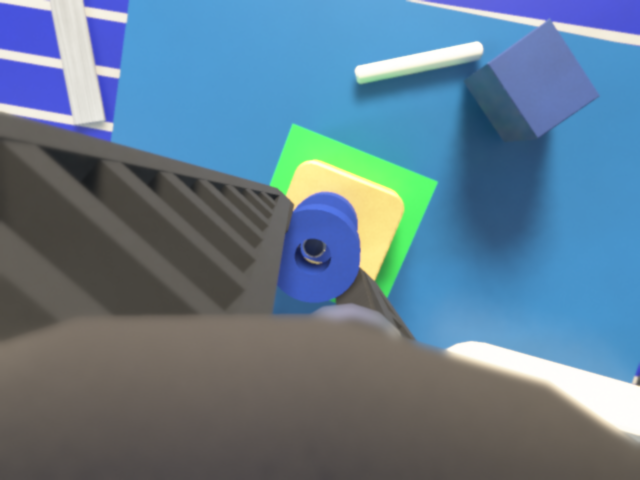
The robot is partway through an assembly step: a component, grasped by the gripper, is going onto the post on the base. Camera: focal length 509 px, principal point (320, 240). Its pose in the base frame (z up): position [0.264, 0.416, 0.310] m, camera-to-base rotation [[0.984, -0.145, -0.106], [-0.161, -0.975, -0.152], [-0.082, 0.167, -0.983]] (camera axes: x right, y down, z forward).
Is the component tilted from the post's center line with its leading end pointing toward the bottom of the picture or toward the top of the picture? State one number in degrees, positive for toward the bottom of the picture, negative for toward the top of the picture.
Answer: 0
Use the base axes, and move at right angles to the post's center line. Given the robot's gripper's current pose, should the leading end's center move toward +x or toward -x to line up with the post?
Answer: -x
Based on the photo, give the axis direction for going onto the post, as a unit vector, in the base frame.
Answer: [0.00, 0.00, -1.00]
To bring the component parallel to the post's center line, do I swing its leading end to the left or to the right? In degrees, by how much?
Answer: 0 degrees
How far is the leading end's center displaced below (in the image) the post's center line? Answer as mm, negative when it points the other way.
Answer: 0
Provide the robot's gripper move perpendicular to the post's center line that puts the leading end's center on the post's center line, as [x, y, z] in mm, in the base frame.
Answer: [-1.2, 0.0, 0.0]
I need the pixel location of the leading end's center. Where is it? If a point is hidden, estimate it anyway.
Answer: (317, 246)
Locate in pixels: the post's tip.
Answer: (313, 246)
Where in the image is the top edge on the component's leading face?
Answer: (317, 203)
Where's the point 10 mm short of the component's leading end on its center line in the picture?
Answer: (314, 253)
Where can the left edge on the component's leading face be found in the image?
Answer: (274, 246)
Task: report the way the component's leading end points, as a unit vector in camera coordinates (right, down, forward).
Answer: [0.08, -0.17, 0.98]
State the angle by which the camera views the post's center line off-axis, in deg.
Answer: 12
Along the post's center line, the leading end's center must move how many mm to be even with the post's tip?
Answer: Hard to tell when looking along the axis: roughly 0 to 14 mm. A look from the side would settle it.
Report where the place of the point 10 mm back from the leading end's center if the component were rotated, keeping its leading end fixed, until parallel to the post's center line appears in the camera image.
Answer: (314, 253)
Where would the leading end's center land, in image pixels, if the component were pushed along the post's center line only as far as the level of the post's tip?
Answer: (317, 246)
